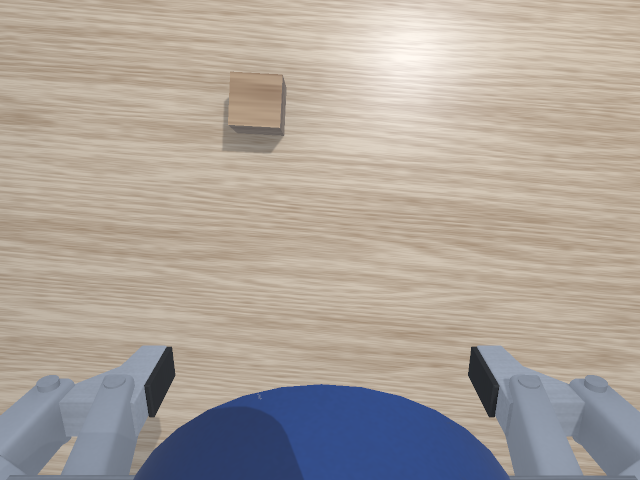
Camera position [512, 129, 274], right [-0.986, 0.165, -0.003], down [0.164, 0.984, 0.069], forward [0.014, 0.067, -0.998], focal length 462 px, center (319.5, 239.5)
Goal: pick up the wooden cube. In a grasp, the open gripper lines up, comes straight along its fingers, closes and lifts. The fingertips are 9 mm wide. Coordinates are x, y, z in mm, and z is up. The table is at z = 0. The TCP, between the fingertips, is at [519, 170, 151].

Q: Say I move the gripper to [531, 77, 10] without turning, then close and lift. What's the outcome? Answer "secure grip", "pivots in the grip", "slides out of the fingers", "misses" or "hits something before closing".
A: secure grip
